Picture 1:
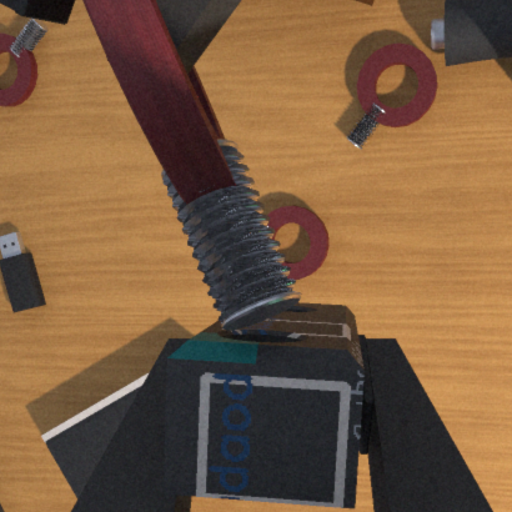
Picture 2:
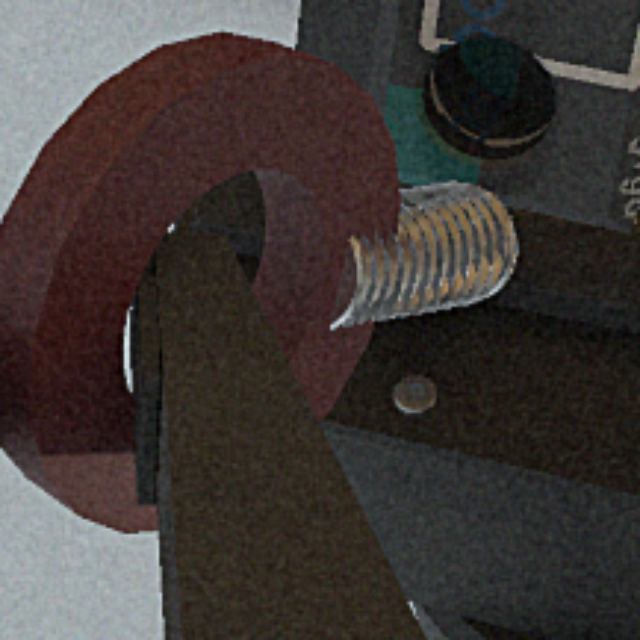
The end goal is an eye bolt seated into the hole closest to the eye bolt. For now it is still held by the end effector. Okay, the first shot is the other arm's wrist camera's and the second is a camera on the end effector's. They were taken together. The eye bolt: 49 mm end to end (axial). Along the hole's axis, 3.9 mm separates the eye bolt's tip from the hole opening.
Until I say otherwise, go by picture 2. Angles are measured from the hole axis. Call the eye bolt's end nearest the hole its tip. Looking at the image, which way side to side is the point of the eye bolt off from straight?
Right
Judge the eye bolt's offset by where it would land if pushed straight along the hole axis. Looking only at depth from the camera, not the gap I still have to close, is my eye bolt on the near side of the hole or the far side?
It's on the far side.
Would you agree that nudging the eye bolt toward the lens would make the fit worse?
No
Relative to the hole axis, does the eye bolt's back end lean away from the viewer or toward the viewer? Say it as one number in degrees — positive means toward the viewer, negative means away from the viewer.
+5.1
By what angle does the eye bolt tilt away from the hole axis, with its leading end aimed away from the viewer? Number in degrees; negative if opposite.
+5.1
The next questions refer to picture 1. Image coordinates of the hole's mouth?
(262, 335)
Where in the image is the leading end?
(262, 314)
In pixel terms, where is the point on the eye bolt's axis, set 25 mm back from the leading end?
(182, 119)
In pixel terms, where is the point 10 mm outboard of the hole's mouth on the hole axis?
(266, 257)
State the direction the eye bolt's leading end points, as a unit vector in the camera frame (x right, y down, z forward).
[0.38, 0.92, -0.12]
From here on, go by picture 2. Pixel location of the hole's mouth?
(486, 101)
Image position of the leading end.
(468, 241)
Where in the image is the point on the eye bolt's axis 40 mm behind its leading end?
(106, 301)
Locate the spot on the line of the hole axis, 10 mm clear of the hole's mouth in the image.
(458, 151)
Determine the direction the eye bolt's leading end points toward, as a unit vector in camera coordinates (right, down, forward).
[0.76, -0.08, 0.65]
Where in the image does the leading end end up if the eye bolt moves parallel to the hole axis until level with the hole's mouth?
(478, 221)
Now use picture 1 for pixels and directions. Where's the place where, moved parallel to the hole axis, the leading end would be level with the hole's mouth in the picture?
(261, 348)
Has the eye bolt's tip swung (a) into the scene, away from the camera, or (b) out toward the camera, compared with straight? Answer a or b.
b
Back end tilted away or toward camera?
away
